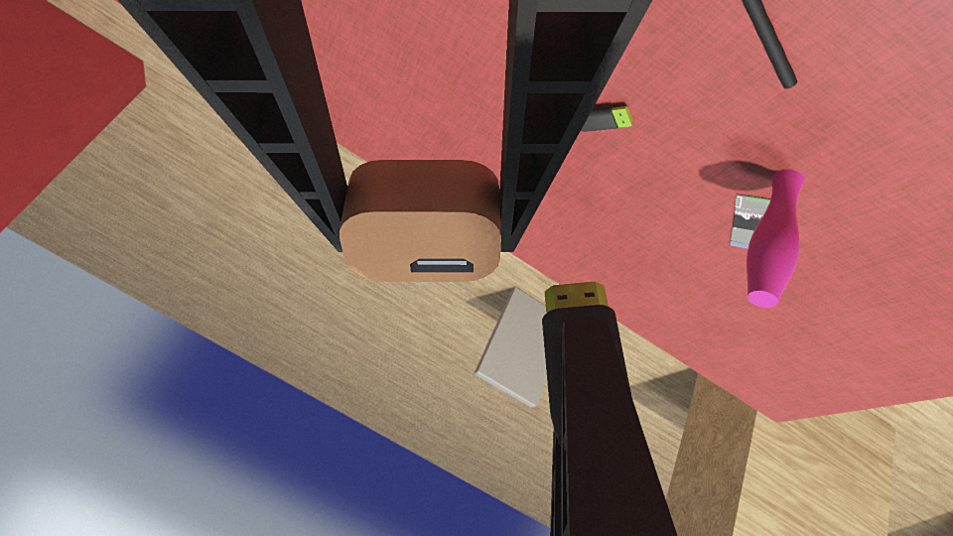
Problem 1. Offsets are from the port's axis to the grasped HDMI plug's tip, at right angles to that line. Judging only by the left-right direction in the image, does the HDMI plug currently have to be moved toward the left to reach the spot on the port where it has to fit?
Yes

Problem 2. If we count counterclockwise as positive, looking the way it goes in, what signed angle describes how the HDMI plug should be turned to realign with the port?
-8°

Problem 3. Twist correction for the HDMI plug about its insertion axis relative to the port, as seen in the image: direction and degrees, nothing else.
clockwise 8°

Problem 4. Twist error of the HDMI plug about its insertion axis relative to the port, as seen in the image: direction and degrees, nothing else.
counterclockwise 8°

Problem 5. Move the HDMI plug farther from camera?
No

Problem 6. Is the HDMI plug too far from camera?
Yes

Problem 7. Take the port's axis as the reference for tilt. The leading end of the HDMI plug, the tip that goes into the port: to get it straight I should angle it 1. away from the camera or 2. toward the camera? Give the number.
2

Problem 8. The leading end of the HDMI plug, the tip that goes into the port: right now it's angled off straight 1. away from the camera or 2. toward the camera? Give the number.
1

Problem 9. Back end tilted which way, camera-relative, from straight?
Toward the camera.
